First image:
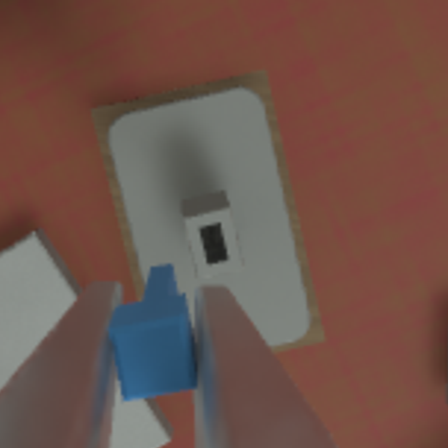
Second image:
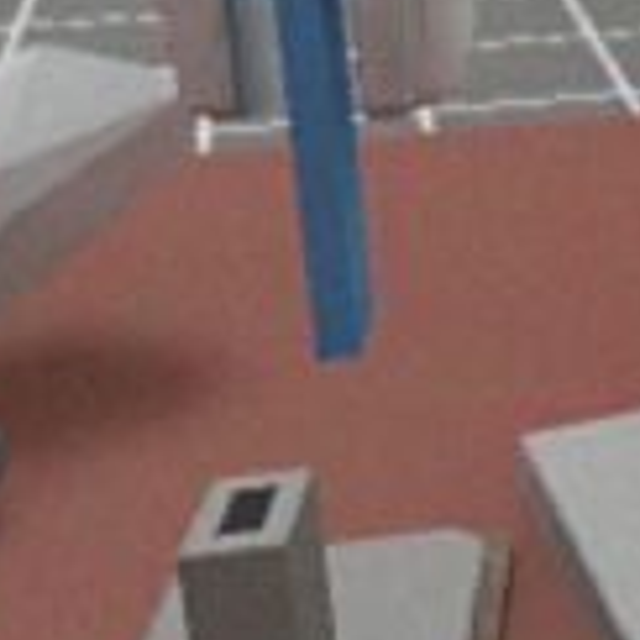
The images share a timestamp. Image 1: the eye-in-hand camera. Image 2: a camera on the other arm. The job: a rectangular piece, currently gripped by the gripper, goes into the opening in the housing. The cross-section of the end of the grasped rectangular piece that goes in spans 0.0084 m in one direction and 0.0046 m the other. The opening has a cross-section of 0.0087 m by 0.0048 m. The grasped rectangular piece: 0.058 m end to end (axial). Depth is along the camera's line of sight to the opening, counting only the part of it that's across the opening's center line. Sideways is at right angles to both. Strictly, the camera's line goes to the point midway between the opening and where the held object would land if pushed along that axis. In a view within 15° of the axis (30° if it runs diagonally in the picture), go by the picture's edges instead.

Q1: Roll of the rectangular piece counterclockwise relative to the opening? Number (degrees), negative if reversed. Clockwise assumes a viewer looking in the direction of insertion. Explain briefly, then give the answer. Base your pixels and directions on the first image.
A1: Across its leading end, its midline runs from x=154, y=286 to x=176, y=282
Matched to the opening, that would run from x=154, y=287 to x=176, y=282
So it's rolled about 2° clockwise
Answer: -2
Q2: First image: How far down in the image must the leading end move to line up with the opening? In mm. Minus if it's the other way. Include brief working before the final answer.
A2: Leading end at x=165, y=284, opening at x=213, y=243
Gap along the axis ≈ 16.2 mm
Pushed straight in, it lands at x=165, y=268
Its miss has a component of 23.9 px down in the image
Scale that way ≈ 4.45 px/mm
Offset = 23.9 / 4.45 = 5.4 mm
Answer: -5.4
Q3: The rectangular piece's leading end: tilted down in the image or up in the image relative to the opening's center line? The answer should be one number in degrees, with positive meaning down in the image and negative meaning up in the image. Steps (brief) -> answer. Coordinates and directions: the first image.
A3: Leading end at x=165, y=284
50 mm back along its center line: x=155, y=346
If it were straight, that would be at x=164, y=356
The difference has a component of 9.5 px up in the image
At about 6.03 px/mm, that's 9.5 / 6.03 = 1.6 mm
Its tail end leans asin(1.6 / 50) = 2° that way, so its leading end points down in the image
Answer: 2
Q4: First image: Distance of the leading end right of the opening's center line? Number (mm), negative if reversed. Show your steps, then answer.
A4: Leading end at x=165, y=284, opening at x=213, y=243
Gap along the axis ≈ 16.2 mm
Pushed straight in, it lands at x=165, y=268
Its miss has a component of 48.2 px left
Scale that way ≈ 4.57 px/mm
Offset = 48.2 / 4.57 = 10.5 mm
Answer: -10.5
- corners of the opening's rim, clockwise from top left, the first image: x=198, y=227, x=220, y=222, x=229, y=260, x=207, y=265
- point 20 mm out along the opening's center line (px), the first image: x=217, y=262
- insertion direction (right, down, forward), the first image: [-0.01, -0.17, 0.99]
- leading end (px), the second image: x=346, y=339
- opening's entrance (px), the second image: x=247, y=510
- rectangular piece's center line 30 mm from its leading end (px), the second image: x=316, y=70
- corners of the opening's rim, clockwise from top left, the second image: x=233, y=490, x=280, y=484, x=262, y=530, x=213, y=537
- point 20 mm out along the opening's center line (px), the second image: x=223, y=331
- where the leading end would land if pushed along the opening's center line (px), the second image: x=364, y=481
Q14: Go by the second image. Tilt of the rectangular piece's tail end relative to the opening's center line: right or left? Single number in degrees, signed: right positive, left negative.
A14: 1
